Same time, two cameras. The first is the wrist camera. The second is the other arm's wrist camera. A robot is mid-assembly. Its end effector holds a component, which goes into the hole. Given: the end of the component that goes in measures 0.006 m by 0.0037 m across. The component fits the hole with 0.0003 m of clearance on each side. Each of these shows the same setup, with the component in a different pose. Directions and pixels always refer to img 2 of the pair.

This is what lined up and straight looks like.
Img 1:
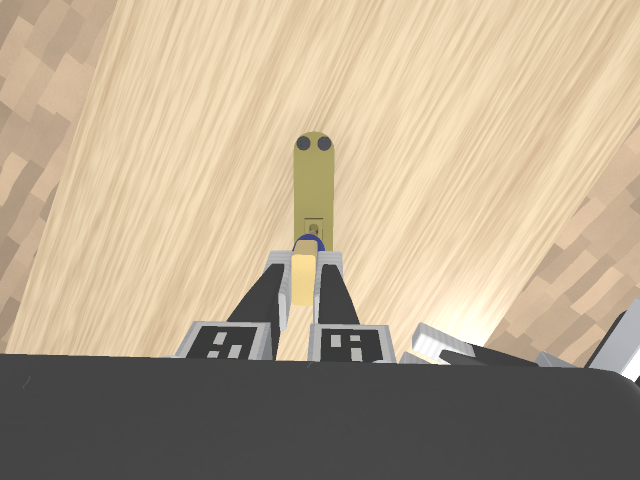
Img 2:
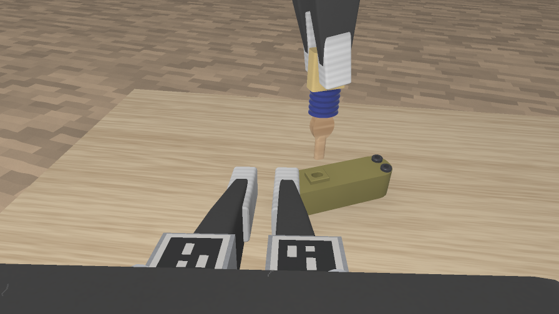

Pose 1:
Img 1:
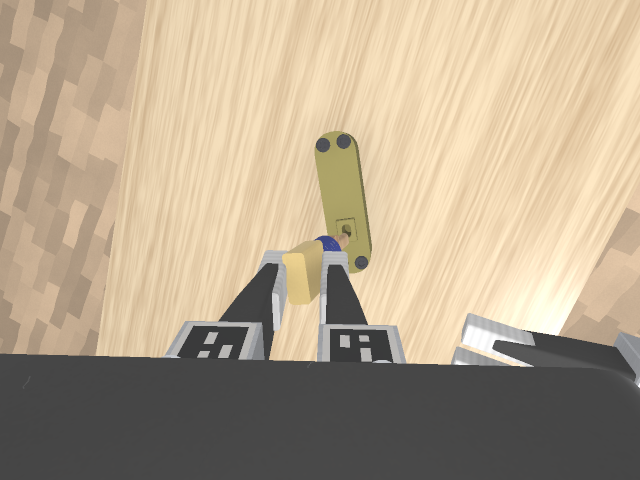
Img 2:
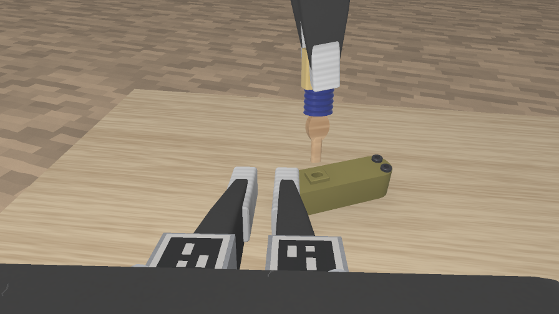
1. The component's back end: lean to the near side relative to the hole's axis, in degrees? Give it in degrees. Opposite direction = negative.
-9
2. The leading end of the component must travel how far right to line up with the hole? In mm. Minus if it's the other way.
1.5
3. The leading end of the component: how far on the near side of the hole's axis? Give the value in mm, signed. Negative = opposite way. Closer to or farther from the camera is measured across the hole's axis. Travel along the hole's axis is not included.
0.9
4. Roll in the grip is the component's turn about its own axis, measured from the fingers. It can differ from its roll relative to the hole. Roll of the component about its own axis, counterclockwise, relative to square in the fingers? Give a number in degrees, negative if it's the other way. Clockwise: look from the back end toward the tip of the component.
9
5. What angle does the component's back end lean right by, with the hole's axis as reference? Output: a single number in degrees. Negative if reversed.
-2
